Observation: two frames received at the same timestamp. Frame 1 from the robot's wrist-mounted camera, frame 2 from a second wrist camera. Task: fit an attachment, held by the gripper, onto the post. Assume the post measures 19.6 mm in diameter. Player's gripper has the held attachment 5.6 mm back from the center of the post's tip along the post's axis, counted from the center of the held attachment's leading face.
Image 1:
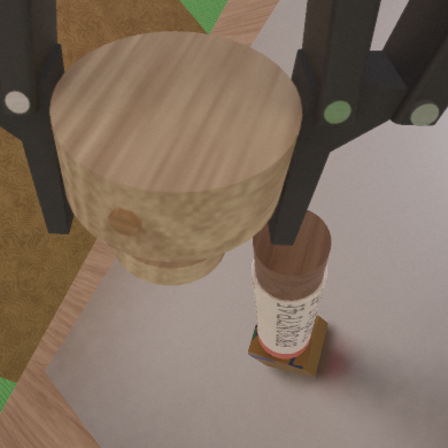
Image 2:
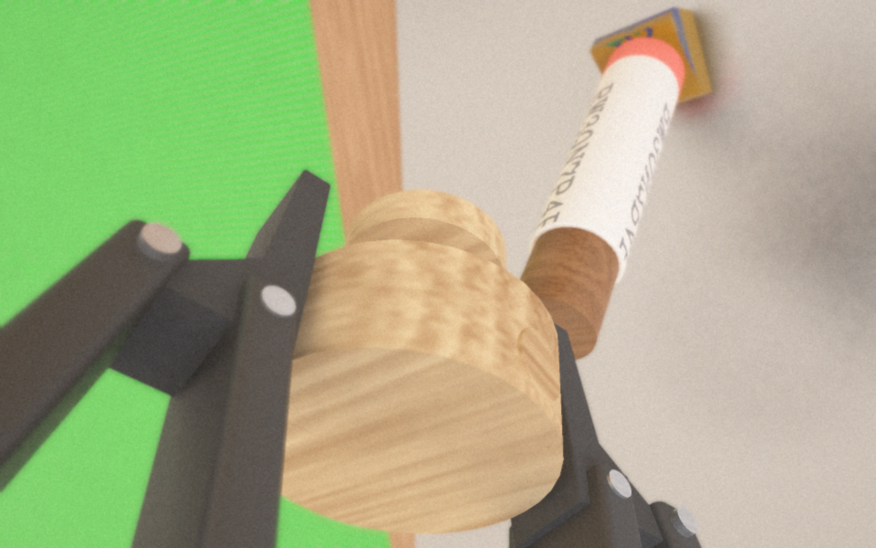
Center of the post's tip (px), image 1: (291, 240)
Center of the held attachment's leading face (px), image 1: (169, 236)
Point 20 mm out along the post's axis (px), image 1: (294, 204)
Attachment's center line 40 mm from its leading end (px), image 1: (173, 117)
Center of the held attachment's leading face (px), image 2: (425, 252)
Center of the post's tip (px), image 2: (549, 330)
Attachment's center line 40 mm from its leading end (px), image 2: (400, 429)
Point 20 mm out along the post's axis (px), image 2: (520, 407)
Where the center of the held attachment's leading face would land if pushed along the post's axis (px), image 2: (436, 233)
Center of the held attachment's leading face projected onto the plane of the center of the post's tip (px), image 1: (172, 244)
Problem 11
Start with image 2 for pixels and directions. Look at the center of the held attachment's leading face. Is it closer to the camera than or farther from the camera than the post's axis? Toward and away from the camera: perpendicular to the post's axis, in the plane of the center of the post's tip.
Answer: Closer
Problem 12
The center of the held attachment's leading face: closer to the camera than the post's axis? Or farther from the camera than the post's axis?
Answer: Closer
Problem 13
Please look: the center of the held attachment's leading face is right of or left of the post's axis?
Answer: Left
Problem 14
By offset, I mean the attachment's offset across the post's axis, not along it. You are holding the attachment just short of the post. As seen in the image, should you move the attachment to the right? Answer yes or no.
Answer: Yes
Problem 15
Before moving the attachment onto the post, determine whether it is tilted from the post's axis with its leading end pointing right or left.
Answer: Left
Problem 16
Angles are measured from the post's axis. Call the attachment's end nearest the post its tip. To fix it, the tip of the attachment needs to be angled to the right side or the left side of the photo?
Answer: It needs to be angled to the right side.
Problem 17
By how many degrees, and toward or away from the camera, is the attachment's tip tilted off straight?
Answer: 8 degrees, away from the camera.
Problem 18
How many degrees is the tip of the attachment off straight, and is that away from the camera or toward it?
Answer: 8°, away from the camera
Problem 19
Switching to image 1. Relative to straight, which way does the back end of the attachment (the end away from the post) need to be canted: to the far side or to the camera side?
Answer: Camera side
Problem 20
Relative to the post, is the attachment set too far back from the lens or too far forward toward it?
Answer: Too far back from the lens, 5 mm.
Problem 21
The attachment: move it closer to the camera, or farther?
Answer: Closer
